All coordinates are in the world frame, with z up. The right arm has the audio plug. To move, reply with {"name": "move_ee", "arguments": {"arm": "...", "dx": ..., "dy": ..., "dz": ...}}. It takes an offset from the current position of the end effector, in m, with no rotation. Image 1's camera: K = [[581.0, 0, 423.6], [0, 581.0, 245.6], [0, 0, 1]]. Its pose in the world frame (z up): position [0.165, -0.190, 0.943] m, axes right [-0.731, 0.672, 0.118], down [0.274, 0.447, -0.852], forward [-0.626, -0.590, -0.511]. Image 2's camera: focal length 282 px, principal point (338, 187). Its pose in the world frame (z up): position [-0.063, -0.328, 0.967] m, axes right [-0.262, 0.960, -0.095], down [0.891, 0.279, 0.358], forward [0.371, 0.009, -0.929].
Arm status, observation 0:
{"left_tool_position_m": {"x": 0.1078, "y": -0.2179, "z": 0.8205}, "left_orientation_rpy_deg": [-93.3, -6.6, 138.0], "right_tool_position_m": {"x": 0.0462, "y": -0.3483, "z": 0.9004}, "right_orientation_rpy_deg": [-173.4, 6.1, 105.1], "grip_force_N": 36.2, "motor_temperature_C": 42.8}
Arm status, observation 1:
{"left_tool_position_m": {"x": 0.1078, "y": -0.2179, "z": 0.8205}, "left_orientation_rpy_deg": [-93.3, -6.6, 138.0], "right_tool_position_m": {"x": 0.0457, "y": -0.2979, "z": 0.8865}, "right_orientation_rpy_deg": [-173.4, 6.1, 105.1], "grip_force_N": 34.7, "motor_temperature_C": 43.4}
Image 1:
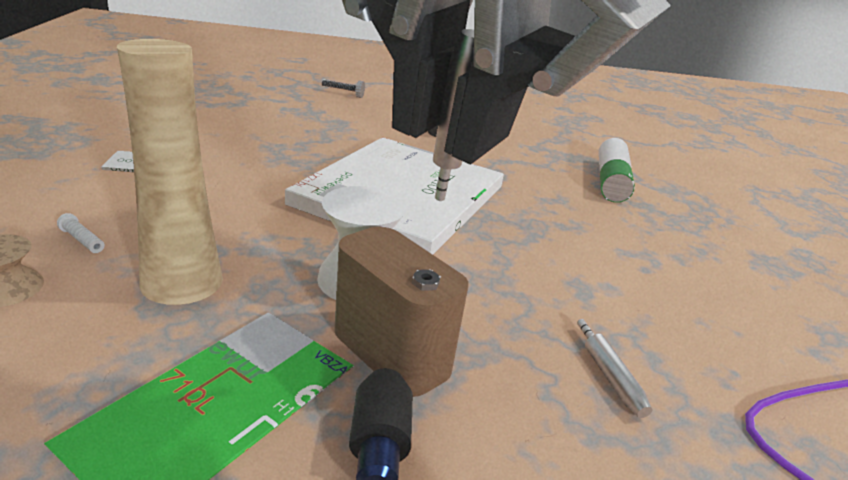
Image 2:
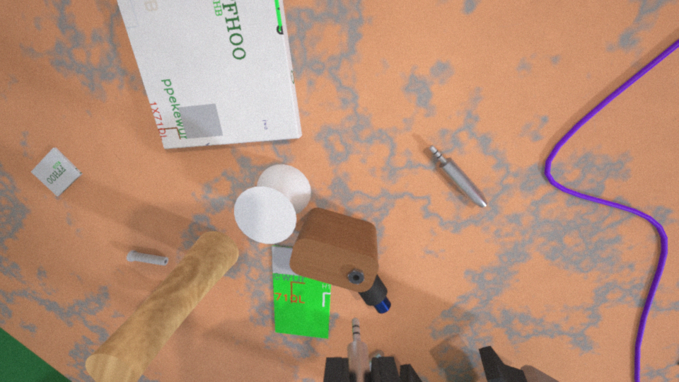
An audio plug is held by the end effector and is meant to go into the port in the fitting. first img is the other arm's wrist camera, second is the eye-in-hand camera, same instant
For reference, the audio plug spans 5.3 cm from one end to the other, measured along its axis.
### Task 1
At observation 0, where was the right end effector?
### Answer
{"x": 0.0462, "y": -0.3483, "z": 0.9004}
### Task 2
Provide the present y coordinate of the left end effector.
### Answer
-0.2179 m
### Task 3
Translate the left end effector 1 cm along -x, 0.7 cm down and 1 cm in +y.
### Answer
{"name": "move_ee", "arguments": {"arm": "left", "dx": -0.0100, "dy": 0.0100, "dz": -0.0070}}
